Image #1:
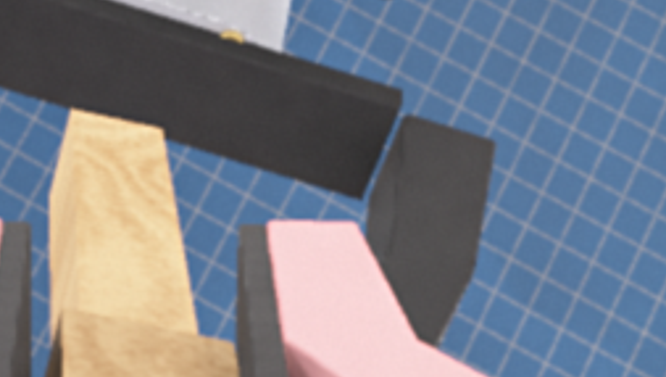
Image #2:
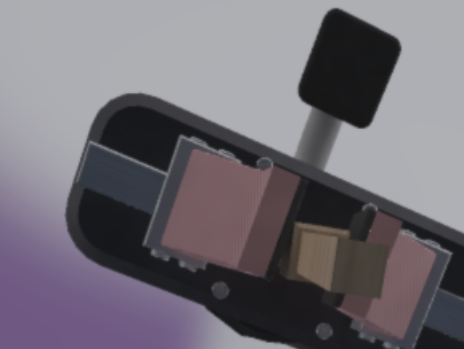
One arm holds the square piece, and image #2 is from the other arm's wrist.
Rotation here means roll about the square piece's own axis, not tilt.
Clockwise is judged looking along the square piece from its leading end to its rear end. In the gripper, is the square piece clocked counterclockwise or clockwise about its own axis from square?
counterclockwise

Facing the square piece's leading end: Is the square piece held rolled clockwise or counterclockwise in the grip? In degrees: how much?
counterclockwise, 13°

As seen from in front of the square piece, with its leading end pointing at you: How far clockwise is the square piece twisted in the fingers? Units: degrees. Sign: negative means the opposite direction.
-13
